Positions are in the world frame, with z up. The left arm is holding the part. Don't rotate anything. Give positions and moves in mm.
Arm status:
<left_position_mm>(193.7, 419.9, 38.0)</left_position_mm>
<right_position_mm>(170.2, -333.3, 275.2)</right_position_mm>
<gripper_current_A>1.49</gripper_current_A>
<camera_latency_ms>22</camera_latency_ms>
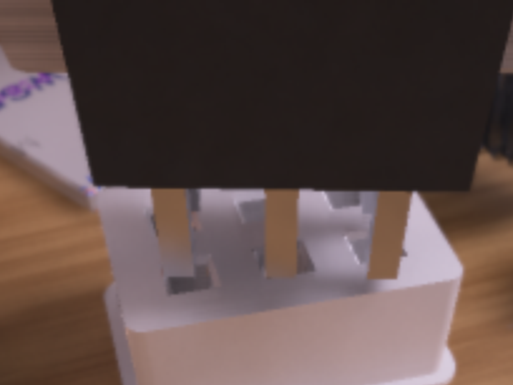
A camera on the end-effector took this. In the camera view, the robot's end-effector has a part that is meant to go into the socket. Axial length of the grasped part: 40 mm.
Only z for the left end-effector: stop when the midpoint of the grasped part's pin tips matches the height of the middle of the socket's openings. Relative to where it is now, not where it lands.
(0.0, 0.0, -2.6)
